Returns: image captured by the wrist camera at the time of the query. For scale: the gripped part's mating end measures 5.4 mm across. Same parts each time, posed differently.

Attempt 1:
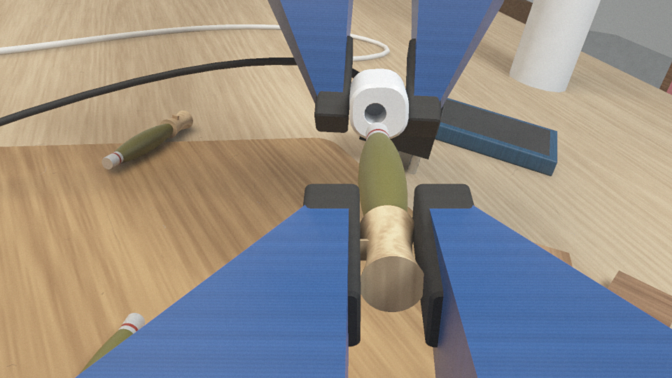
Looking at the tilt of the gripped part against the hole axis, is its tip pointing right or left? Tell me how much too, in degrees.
0°
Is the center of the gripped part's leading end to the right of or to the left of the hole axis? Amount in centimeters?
0.00 cm
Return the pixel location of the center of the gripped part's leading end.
(377, 132)
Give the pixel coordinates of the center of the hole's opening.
(375, 113)

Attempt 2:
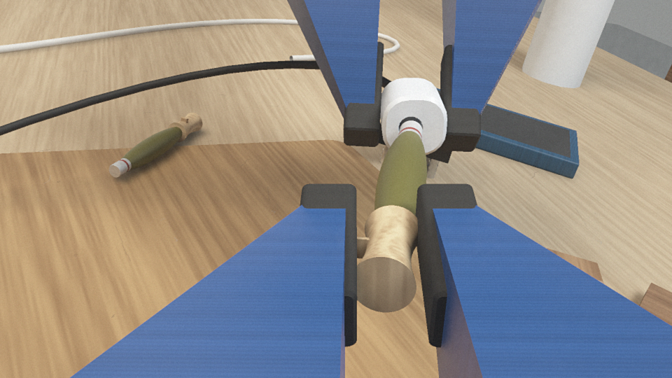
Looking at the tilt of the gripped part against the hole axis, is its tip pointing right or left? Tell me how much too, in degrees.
Right, 8°
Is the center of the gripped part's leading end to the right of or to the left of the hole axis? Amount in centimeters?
0.00 cm
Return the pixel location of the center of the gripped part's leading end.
(411, 131)
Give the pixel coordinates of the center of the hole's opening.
(410, 128)

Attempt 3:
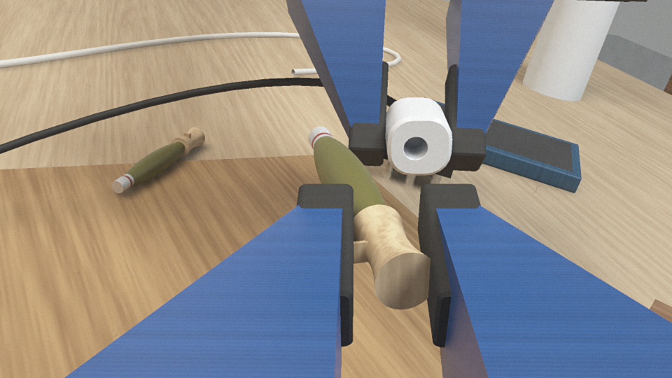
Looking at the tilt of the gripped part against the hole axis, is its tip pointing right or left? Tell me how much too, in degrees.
Left, 14°
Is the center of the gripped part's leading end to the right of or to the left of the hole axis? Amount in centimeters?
Left, 2.26 cm
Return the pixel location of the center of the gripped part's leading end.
(319, 137)
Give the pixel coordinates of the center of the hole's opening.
(415, 148)

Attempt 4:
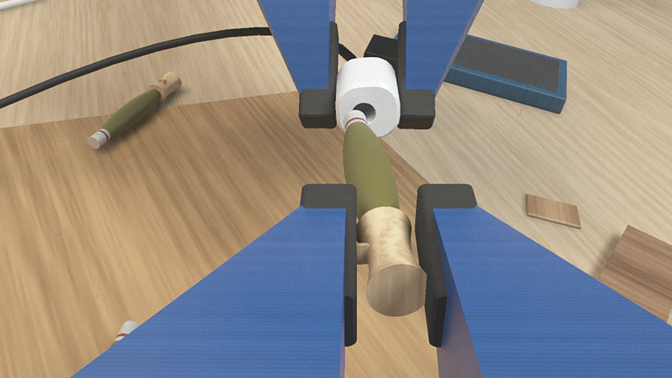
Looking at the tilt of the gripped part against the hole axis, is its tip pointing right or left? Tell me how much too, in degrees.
Left, 5°
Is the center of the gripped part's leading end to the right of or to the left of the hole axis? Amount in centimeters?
Left, 0.22 cm
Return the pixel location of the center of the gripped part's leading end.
(354, 120)
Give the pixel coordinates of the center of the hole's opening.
(363, 113)

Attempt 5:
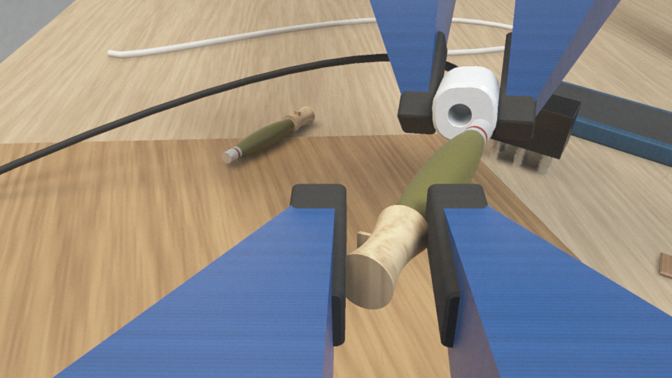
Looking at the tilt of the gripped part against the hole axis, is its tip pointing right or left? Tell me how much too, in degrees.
Right, 11°
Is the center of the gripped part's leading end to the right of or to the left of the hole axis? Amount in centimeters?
Right, 0.56 cm
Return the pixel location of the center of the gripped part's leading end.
(481, 129)
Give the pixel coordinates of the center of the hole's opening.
(459, 115)

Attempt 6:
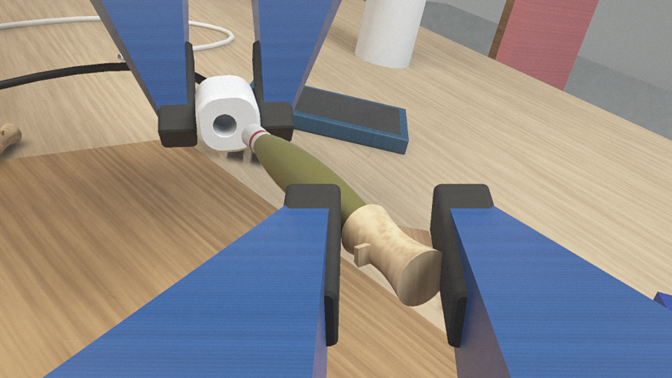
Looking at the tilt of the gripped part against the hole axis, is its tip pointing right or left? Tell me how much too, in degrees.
Left, 17°
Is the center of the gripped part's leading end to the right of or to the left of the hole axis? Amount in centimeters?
Right, 0.57 cm
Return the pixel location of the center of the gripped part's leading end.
(252, 134)
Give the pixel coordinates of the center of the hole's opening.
(224, 125)

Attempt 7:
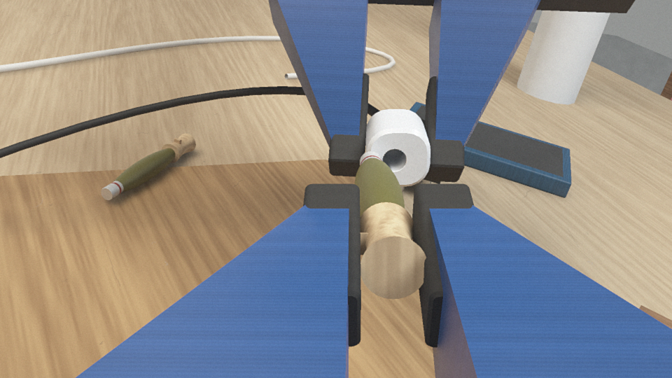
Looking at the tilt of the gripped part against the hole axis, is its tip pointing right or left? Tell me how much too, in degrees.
Left, 2°
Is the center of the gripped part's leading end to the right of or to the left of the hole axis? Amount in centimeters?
Left, 0.57 cm
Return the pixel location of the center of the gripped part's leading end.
(370, 162)
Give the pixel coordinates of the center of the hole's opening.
(394, 160)

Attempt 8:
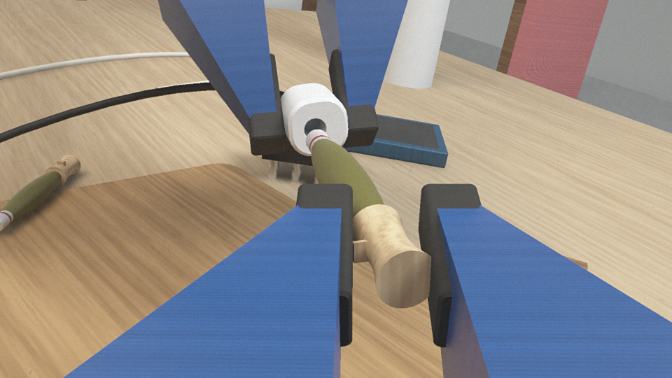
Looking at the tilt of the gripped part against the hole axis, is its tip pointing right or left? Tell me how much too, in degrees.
0°
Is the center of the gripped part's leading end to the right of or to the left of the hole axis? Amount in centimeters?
Left, 0.17 cm
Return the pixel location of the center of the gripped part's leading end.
(316, 139)
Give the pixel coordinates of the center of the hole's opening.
(315, 129)
